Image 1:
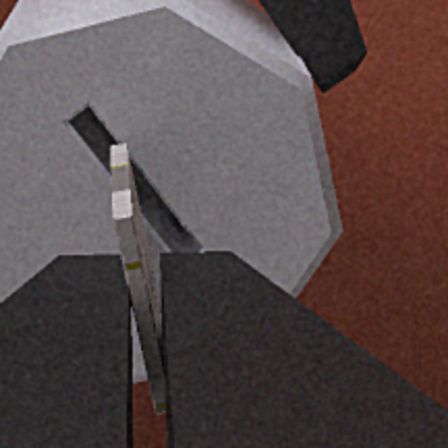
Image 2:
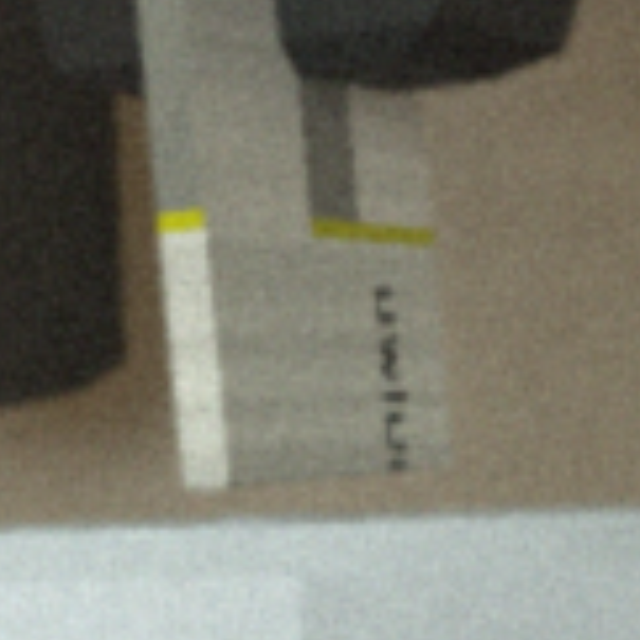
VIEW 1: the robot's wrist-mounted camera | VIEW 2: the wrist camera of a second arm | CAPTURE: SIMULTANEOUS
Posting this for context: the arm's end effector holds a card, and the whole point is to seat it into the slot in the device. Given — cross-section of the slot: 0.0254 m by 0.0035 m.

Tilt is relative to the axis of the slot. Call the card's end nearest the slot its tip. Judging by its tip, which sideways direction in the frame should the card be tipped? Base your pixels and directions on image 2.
Left
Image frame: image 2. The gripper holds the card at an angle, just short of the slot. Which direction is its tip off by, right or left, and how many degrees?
Right, 3 degrees
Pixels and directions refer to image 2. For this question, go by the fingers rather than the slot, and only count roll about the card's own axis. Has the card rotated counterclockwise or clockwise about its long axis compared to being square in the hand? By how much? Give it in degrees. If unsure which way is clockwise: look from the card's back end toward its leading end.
10 deg counterclockwise
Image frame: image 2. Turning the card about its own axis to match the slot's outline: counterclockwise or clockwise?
counterclockwise
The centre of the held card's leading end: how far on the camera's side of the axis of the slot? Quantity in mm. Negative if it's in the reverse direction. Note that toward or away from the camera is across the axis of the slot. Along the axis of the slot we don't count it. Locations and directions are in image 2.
-4.1
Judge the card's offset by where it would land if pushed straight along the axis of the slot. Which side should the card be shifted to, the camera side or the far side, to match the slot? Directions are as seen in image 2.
The camera side, 4.1 mm.
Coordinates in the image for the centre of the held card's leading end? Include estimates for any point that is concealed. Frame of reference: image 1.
(136, 229)
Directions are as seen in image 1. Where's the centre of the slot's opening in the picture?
(136, 188)
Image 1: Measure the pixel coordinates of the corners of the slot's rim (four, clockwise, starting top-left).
(67, 122), (88, 106), (202, 251), (181, 265)
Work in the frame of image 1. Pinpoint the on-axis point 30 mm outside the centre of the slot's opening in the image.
(133, 271)
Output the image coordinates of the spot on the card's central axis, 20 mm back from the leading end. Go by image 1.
(140, 280)
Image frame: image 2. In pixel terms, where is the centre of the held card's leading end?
(328, 477)
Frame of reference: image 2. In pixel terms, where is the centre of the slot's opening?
(260, 520)
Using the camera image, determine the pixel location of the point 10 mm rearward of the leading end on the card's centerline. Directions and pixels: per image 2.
(308, 254)
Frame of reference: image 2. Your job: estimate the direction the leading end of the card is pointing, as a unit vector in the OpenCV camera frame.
[0.08, 0.99, 0.13]
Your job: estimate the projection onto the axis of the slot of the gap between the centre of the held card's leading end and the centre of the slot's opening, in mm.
1.8
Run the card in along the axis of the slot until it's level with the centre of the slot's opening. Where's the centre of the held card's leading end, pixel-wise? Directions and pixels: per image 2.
(330, 517)
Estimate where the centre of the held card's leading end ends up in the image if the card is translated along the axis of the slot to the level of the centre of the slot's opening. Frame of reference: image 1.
(136, 224)
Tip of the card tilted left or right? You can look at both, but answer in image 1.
Left
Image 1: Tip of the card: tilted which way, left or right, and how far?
2° to the left
